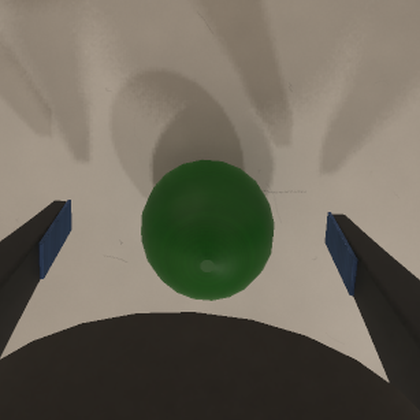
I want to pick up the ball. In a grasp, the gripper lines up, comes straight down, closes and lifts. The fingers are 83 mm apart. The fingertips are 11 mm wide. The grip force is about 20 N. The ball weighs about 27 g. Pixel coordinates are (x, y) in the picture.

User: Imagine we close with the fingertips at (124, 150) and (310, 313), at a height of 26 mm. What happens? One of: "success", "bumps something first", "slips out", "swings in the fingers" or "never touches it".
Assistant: success
